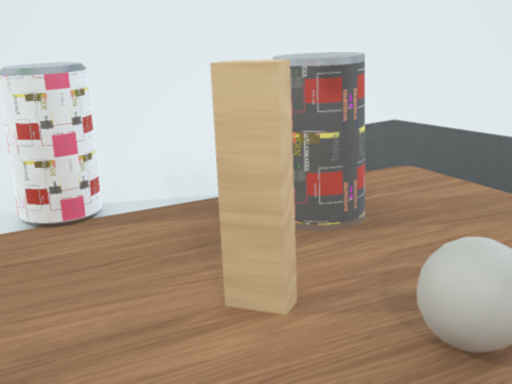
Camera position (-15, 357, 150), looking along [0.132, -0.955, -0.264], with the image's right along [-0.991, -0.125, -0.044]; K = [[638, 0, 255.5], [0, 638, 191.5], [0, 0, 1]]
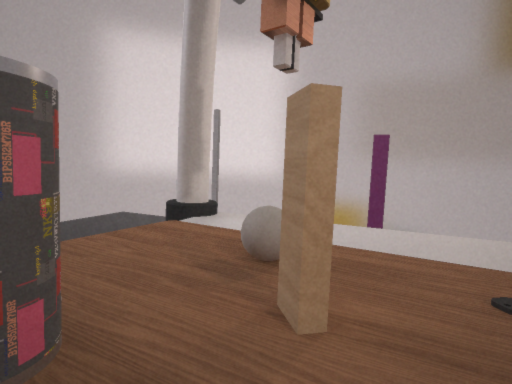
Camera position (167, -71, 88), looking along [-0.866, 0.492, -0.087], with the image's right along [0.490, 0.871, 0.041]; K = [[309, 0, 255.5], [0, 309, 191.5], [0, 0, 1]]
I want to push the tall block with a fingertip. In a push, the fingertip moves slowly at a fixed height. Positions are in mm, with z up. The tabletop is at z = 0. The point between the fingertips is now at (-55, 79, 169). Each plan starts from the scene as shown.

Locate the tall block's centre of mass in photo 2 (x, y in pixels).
(305, 208)

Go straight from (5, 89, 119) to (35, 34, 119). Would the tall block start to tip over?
Yes.

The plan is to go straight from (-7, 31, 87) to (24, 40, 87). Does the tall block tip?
Yes.
